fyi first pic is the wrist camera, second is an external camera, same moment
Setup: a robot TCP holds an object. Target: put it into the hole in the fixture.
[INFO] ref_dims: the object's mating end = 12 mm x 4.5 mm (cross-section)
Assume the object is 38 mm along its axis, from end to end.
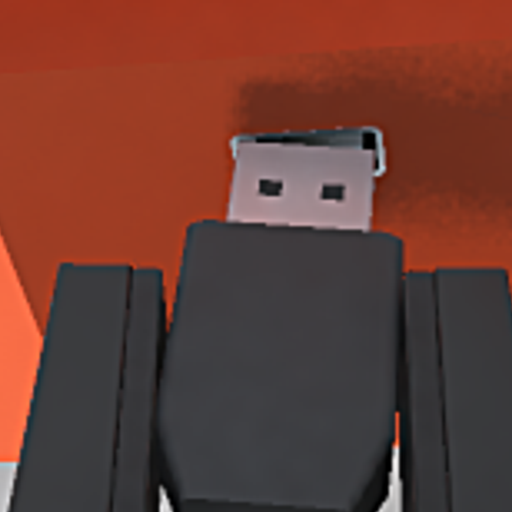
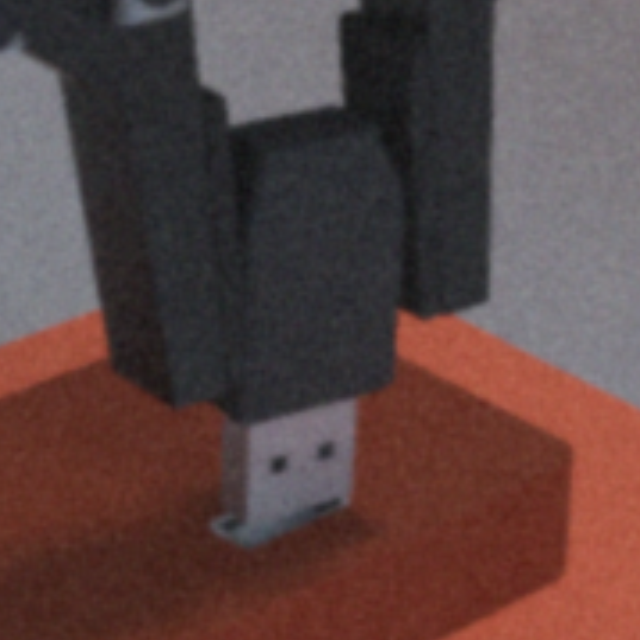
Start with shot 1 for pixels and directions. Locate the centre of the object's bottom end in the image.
[306, 162]

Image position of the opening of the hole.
[308, 155]

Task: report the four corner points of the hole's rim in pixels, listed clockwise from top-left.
[236, 139], [375, 130], [379, 171], [244, 179]

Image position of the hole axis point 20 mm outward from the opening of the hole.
[300, 327]

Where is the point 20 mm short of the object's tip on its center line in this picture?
[286, 338]

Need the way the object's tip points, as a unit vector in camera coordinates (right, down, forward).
[0.08, -0.79, 0.61]

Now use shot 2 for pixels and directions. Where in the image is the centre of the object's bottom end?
[286, 501]

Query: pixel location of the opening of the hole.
[280, 513]

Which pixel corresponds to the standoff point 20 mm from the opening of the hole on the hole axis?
[281, 326]

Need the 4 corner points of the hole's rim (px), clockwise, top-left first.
[213, 526], [311, 482], [345, 501], [248, 546]

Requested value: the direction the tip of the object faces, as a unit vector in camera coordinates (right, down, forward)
[-0.10, 0.86, 0.49]

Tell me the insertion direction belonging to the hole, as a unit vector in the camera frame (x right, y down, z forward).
[-0.08, 0.85, 0.52]

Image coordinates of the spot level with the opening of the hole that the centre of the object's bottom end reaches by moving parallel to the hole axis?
[286, 516]

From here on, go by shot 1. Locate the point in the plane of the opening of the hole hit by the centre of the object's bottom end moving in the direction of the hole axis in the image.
[307, 149]

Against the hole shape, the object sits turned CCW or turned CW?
CW

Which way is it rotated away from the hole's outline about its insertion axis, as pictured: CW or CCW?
CW

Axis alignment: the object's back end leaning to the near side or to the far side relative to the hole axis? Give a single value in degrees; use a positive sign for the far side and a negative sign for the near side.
1

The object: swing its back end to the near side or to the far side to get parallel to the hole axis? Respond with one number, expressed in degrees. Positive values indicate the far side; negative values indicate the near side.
-1

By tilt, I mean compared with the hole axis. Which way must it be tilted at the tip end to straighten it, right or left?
left

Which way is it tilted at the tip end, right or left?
right

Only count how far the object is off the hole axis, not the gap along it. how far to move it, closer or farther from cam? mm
farther, 1 mm

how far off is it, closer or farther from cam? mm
closer, 1 mm
